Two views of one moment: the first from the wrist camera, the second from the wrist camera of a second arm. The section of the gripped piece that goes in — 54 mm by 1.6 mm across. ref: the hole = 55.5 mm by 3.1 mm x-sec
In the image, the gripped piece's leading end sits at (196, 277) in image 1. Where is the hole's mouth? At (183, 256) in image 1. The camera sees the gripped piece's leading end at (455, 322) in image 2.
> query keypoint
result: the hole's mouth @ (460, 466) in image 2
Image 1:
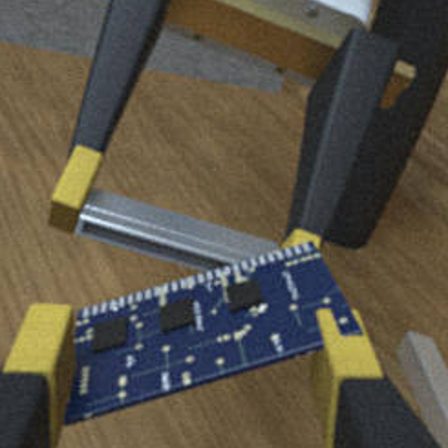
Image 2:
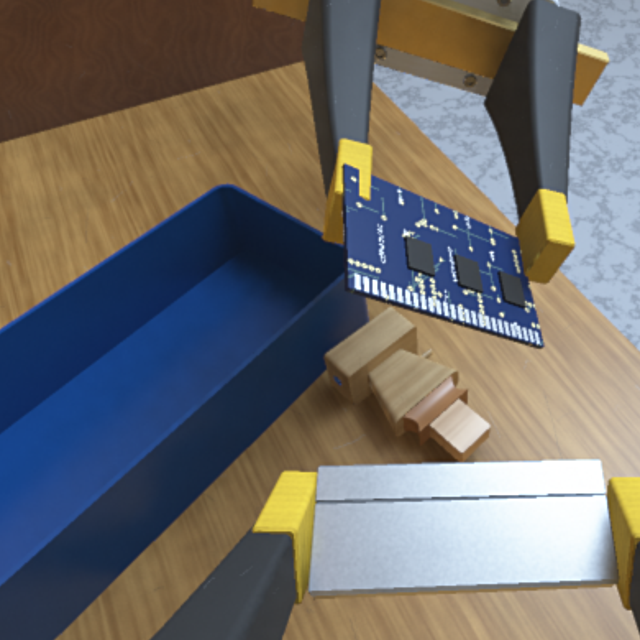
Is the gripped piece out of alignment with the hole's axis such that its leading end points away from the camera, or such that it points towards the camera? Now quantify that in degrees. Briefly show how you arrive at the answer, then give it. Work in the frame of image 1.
Leading end at (196, 277)
30 mm back along its center line: (211, 360)
If it were straight, that would be at (199, 352)
The difference has a component of 8.4 px away from the camera
At about 4.96 px/mm, that's 8.4 / 4.96 = 1.7 mm
Its tail end leans asin(1.7 / 30) = 3° that way, so its leading end points towards the camera
So: 3° towards

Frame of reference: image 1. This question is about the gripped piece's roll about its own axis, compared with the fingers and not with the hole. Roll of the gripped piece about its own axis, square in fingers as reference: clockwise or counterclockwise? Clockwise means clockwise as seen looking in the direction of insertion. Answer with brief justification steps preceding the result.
Across its leading end, its midline runs from (82, 311) to (309, 244)
Square in the fingers, that would run from (76, 280) to (312, 274)
So it's rolled about 17° counterclockwise
So: counterclockwise

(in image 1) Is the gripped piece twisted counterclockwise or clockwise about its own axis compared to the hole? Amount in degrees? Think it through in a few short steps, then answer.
Across its leading end, its midline runs from (82, 311) to (309, 244)
Matched to the hole, that would run from (80, 248) to (304, 304)
So it's rolled about 34° counterclockwise
So: 34° counterclockwise

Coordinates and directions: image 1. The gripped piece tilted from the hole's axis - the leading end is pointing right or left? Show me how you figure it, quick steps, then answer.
Leading end at (196, 277)
30 mm back along its center line: (211, 360)
If it were straight, that would be at (199, 352)
The difference has a component of 11.6 px right
At about 5.56 px/mm, that's 11.6 / 5.56 = 2.1 mm
Its tail end leans asin(2.1 / 30) = 4° that way, so its leading end points left
So: left

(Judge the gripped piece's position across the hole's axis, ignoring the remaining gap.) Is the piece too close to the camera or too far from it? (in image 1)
Too close

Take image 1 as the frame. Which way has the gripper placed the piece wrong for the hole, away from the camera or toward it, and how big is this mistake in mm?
Toward the camera, 8.2 mm.
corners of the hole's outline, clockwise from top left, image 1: (83, 221), (282, 280), (278, 290), (80, 232)
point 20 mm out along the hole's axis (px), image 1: (182, 291)
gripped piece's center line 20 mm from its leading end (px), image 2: (445, 252)
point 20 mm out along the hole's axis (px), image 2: (457, 379)
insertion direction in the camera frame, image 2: [0.05, 0.85, -0.52]
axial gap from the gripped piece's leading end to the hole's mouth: 29.7 mm
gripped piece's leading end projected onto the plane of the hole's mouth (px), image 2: (461, 452)
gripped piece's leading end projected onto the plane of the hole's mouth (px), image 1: (194, 227)

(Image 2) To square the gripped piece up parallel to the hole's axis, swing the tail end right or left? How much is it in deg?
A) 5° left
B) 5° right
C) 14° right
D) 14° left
B

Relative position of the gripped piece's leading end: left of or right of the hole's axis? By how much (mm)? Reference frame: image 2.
0.3 mm right

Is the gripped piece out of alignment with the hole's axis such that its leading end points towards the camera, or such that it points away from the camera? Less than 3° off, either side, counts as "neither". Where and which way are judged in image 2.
neither
